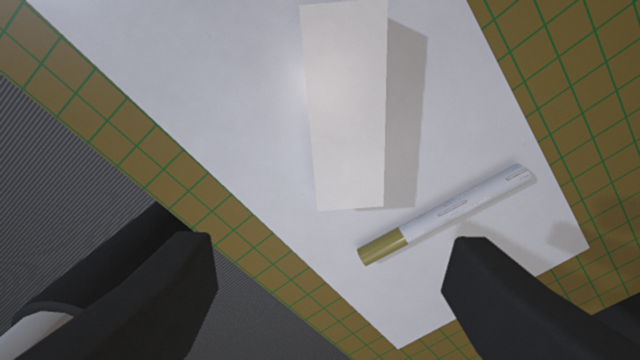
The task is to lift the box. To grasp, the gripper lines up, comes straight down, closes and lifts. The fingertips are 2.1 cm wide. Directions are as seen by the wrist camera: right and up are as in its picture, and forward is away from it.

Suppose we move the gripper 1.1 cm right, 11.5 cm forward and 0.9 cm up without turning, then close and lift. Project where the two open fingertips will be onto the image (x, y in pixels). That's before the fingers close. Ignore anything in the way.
[295, 199] and [384, 201]

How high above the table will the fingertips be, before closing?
1.8 cm

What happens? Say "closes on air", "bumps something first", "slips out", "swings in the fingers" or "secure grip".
secure grip

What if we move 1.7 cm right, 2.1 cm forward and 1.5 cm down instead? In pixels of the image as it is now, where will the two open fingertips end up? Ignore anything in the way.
[287, 285] and [464, 287]

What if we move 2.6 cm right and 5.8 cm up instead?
[308, 52] and [538, 61]
